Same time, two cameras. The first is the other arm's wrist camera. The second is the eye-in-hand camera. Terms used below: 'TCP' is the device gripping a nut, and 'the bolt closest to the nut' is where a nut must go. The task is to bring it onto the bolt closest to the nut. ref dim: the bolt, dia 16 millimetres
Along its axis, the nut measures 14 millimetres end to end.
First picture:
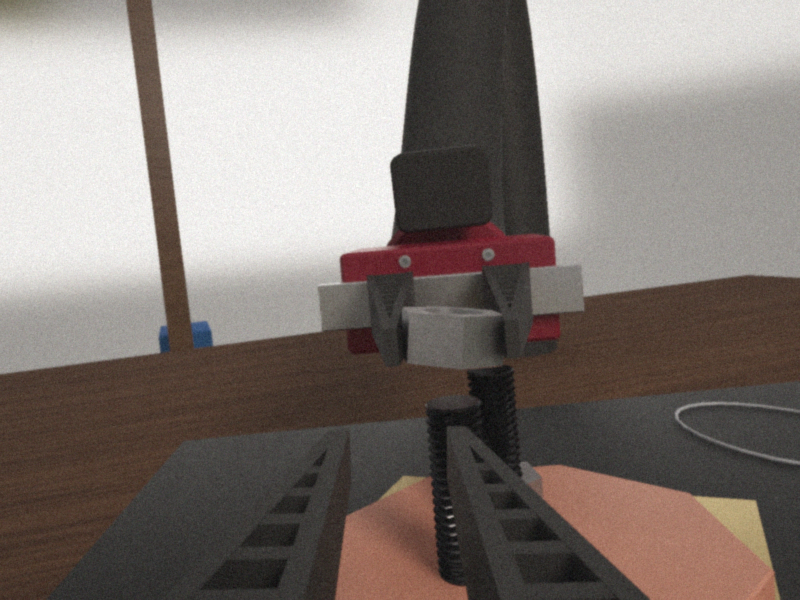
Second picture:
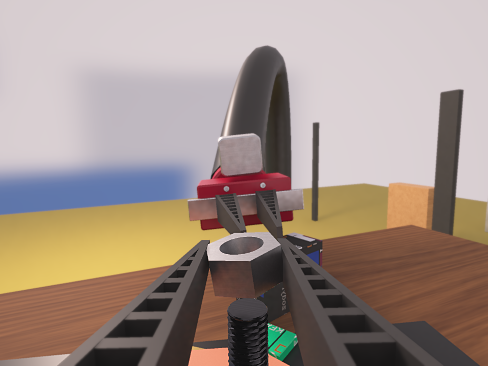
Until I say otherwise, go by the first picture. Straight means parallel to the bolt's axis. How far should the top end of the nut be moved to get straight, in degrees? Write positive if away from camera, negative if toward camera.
-2.4°

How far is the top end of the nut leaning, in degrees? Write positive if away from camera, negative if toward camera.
+2.4°

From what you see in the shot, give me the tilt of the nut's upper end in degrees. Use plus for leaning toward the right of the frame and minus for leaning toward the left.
7.2°
